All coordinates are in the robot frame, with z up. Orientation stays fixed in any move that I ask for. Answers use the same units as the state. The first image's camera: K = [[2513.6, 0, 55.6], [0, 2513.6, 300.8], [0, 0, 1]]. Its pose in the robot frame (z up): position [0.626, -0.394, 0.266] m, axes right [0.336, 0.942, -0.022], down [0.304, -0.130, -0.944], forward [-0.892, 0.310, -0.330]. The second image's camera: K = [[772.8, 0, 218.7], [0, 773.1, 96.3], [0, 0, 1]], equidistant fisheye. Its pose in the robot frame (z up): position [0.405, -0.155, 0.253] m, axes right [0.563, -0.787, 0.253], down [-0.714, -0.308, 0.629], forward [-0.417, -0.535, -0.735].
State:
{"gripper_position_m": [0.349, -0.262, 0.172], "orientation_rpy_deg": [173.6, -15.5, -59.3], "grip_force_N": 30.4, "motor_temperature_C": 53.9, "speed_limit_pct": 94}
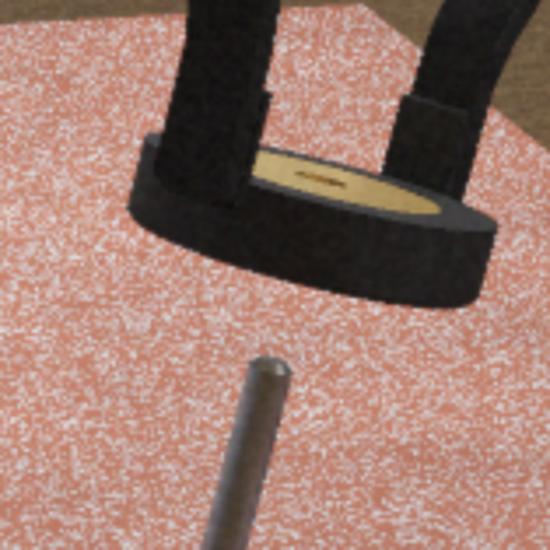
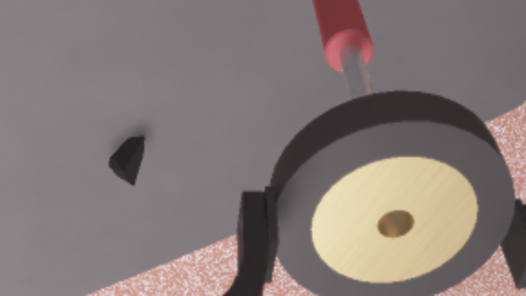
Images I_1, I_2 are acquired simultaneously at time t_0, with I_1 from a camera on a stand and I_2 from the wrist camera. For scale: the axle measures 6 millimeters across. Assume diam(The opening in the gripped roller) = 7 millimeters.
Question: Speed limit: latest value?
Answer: 94%

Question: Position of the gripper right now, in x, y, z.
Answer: [0.349, -0.262, 0.172]

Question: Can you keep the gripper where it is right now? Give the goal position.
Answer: [0.349, -0.262, 0.172]
